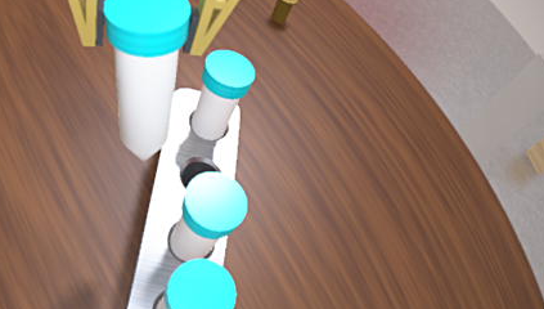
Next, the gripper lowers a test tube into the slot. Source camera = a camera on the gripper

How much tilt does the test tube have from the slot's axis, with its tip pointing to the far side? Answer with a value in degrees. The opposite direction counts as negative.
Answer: 1

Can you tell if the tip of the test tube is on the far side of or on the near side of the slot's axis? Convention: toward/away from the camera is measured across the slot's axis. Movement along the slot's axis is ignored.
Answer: near side

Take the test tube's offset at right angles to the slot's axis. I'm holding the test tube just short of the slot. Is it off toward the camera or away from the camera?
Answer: It's off toward the camera.

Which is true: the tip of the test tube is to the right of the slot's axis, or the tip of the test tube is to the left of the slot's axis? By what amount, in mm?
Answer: left, 34.1 mm

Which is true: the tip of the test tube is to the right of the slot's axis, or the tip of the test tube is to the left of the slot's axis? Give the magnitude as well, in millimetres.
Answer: left, 34.1 mm

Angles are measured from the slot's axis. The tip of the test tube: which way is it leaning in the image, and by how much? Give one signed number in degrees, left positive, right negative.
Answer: -4°

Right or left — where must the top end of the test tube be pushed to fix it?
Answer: It must be pushed to the right.
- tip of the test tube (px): (143, 155)
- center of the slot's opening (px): (201, 176)
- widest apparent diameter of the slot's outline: 40 px
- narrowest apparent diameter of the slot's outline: 34 px
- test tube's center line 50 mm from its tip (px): (145, 92)
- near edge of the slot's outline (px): (196, 193)
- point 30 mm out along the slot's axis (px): (214, 150)
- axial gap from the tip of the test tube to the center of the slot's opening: 27.8 mm
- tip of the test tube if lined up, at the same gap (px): (213, 152)
